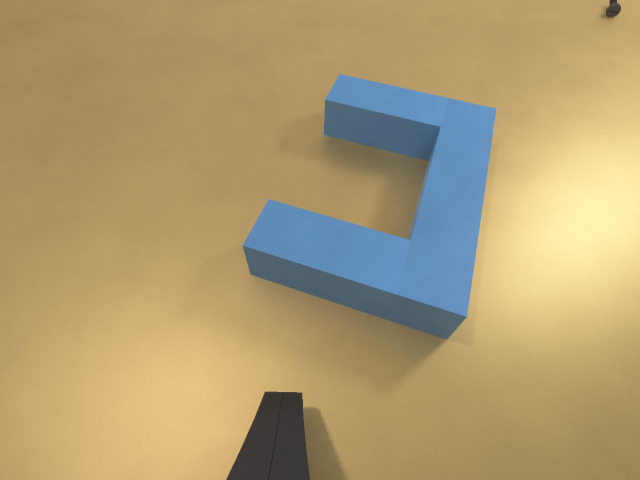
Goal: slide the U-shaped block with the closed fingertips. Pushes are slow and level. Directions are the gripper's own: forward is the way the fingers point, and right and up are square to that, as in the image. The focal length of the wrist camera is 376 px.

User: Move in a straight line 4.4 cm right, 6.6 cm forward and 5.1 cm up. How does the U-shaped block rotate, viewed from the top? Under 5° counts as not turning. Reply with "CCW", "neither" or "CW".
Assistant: neither

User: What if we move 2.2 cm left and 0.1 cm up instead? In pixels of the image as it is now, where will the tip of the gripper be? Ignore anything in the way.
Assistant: (218, 394)
